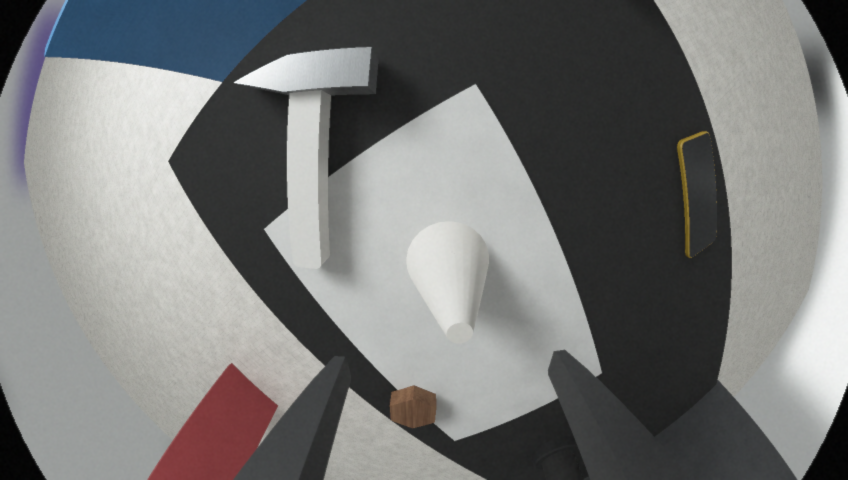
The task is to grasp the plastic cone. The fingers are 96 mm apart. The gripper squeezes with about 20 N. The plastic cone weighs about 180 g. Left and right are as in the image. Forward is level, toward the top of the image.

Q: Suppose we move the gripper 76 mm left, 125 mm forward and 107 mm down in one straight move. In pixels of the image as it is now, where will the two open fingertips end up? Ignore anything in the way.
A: (282, 120) and (404, 106)

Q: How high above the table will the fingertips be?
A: 33 mm

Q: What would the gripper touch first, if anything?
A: Nothing
